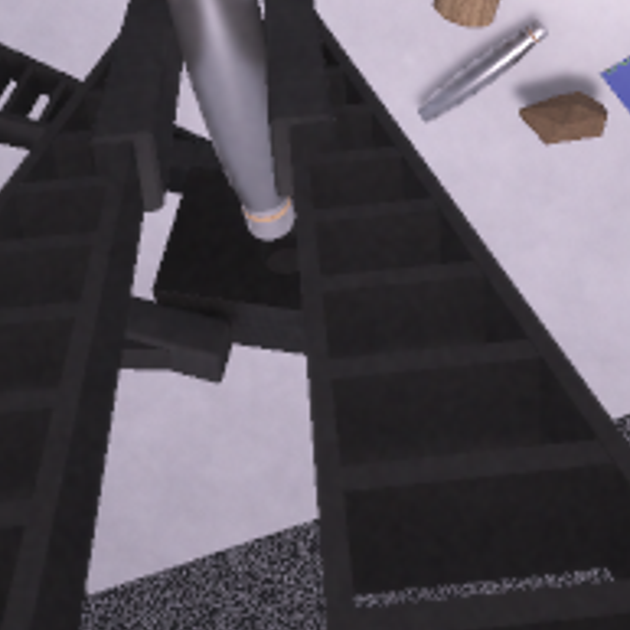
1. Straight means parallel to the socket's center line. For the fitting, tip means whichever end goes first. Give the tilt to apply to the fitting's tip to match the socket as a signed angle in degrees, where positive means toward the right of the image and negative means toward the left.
-4.8°
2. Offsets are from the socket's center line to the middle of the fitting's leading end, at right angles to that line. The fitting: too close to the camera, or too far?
Too close
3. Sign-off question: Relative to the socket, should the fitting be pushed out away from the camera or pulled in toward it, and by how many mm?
Out away from the camera, 4.2 mm
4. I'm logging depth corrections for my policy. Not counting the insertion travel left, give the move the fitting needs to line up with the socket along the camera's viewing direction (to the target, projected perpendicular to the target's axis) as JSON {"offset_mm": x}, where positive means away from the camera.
{"offset_mm": 4.2}
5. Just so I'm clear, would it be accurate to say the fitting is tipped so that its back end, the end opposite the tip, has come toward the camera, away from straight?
No
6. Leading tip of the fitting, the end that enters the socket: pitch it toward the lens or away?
Away
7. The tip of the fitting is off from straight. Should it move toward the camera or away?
away
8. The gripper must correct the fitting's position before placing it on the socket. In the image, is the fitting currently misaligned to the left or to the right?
To the left
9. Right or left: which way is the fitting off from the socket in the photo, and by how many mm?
Left, 1.8 mm
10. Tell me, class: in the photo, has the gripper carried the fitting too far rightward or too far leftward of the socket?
It has carried it too far leftward.
